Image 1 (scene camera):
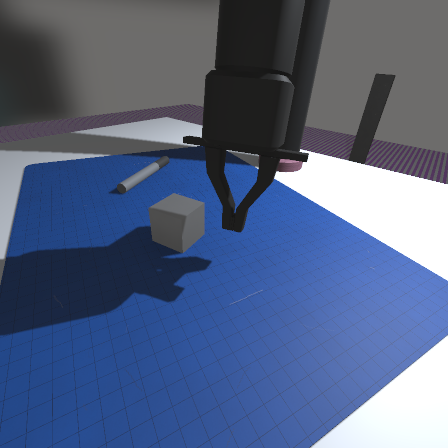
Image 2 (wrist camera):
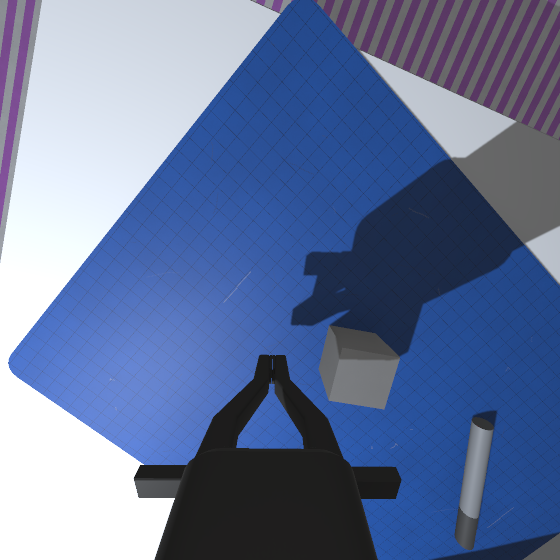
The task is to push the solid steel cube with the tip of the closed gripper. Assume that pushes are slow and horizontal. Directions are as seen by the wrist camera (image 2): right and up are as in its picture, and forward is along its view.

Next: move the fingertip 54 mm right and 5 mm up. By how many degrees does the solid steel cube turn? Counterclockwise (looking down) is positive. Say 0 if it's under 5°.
-18
